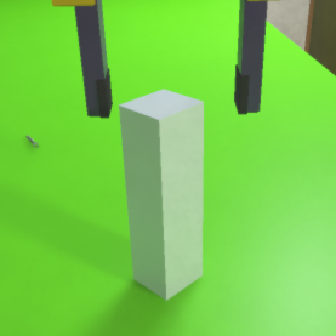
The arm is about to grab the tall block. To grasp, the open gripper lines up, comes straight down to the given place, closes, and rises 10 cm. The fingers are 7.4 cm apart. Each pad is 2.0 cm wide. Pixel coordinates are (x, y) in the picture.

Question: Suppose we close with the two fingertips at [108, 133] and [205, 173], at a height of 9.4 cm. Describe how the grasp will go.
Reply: It's held firmly, and lifts cleanly.
